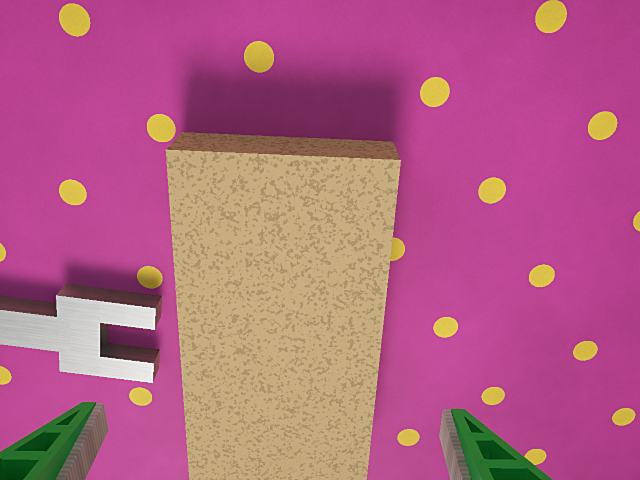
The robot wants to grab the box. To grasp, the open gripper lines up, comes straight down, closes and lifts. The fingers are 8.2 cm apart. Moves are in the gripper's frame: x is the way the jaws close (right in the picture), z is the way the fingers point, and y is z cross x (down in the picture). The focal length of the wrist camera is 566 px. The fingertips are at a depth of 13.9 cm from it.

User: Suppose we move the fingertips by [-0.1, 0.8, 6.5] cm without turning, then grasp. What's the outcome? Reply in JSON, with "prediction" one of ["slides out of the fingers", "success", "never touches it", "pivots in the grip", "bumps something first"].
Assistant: {"prediction": "never touches it"}
